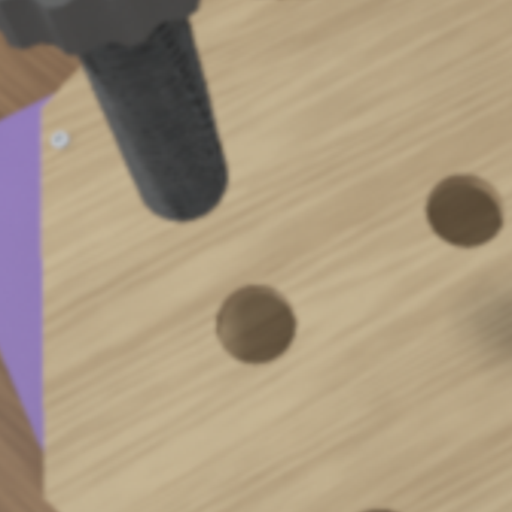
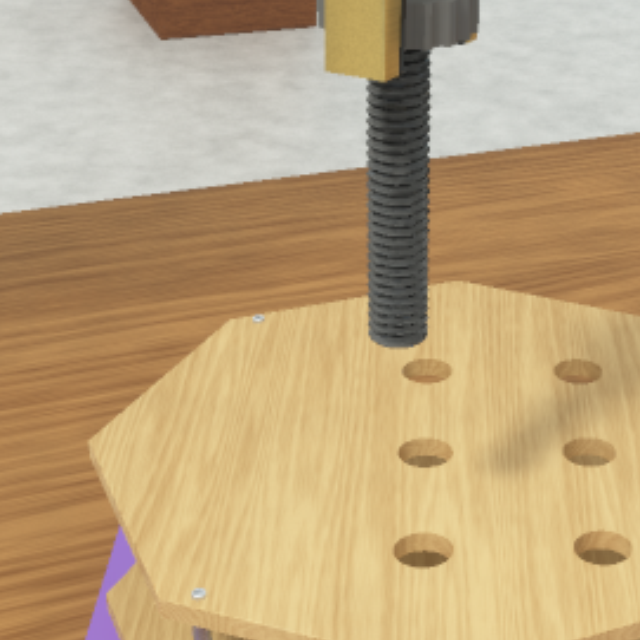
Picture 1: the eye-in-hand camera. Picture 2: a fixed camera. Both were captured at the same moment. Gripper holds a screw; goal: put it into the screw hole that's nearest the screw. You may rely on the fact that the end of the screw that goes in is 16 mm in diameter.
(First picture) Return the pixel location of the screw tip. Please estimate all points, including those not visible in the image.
(183, 180)
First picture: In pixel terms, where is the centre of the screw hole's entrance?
(256, 323)
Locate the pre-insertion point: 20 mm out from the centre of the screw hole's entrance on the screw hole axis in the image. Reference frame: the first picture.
(248, 295)
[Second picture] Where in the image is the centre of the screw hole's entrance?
(423, 549)
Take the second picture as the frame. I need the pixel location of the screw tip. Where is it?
(398, 335)
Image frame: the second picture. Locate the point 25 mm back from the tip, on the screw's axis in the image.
(398, 251)
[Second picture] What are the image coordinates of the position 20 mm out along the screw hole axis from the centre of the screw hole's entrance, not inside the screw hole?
(423, 492)
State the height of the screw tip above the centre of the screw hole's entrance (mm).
73
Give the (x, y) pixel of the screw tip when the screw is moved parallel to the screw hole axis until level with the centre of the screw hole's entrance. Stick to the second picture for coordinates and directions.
(399, 558)
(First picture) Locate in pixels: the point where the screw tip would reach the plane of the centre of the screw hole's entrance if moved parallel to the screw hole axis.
(224, 306)
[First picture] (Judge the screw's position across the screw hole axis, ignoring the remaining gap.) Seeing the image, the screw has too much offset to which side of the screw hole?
The left
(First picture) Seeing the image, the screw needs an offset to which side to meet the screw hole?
The right
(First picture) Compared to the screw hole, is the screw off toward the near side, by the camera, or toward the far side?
Toward the far side, 6 mm.
